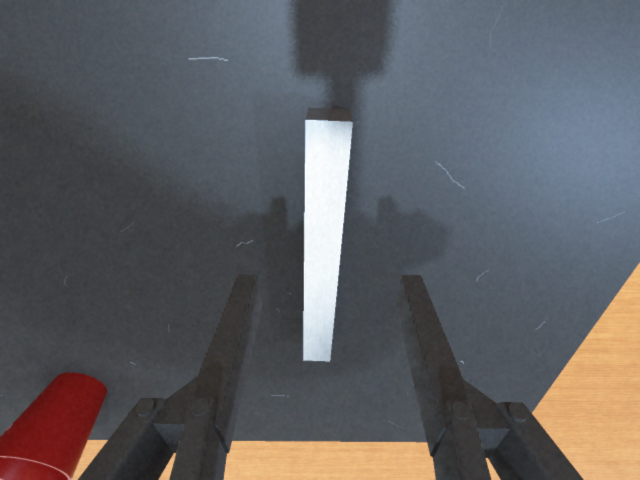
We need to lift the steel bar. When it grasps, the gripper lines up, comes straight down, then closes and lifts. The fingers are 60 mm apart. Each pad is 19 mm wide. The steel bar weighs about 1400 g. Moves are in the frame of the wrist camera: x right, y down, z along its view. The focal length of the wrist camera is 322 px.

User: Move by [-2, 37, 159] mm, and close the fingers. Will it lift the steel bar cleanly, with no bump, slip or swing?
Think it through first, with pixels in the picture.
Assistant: Open fingertips: [289, 303] and [354, 303]
Their height above the table: 14 mm
Way in: clear.
The fingers overlap it by 13 mm from their tips.
Width at the pads: 27 mm
Once gripped, the pads press on it head-on.
Weight: about 1400 g
Center of mass: [321, 262], 49 mm horizontally from the middle of where it's gripped
That's more twist than the pads can resist.
Answer: No
